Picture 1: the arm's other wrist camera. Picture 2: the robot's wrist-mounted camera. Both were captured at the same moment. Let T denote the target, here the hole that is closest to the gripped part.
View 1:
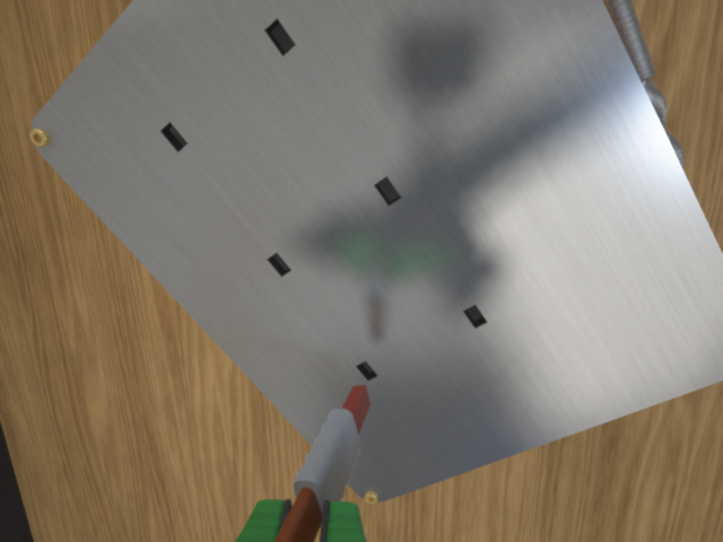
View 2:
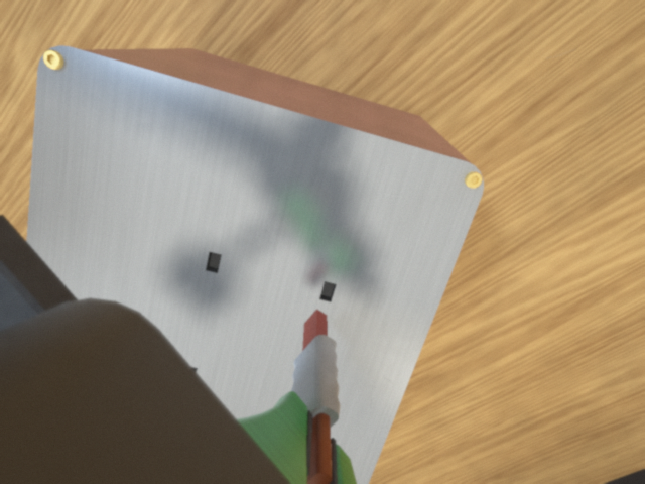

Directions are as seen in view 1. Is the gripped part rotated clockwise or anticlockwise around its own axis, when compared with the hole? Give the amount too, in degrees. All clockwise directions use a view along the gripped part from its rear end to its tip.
21 degrees clockwise
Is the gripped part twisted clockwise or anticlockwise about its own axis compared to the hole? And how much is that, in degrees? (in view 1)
21 degrees clockwise
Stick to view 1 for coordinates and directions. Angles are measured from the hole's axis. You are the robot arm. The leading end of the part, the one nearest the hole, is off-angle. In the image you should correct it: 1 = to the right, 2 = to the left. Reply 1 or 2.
2
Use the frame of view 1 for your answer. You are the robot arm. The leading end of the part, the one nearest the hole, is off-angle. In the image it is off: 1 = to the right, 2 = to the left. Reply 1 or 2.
1
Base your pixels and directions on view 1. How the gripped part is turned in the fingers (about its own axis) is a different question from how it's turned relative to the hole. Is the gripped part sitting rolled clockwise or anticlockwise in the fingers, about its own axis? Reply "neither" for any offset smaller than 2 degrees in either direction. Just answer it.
anticlockwise
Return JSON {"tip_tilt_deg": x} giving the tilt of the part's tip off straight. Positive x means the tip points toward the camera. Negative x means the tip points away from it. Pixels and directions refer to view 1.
{"tip_tilt_deg": -4}
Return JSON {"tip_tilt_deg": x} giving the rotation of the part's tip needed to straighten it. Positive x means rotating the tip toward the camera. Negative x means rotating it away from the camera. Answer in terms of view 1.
{"tip_tilt_deg": 4}
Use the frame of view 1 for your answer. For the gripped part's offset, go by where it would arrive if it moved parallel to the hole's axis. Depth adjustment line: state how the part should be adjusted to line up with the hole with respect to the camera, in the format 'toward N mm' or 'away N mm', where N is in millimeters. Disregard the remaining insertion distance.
away 5 mm
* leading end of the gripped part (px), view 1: (362, 394)
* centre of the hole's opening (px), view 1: (366, 371)
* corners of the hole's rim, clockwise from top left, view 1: (355, 366), (365, 361), (377, 376), (368, 380)
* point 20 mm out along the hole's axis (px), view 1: (358, 408)
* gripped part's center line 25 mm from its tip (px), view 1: (338, 446)
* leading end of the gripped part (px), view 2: (315, 318)
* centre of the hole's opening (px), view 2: (327, 291)
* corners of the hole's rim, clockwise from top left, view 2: (324, 281), (336, 284), (330, 302), (319, 299)
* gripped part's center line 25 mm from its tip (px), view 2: (314, 369)
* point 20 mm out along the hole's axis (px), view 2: (328, 315)
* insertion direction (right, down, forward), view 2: [0.00, -0.28, 0.96]
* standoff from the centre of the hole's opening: 19 mm
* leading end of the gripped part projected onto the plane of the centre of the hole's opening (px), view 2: (316, 296)
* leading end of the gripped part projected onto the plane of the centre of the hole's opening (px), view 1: (369, 361)
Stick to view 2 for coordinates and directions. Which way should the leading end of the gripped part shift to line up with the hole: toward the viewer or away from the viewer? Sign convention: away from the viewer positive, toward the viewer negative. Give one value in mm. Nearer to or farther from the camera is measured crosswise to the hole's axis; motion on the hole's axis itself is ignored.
-2
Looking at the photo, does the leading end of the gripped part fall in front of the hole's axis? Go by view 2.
no
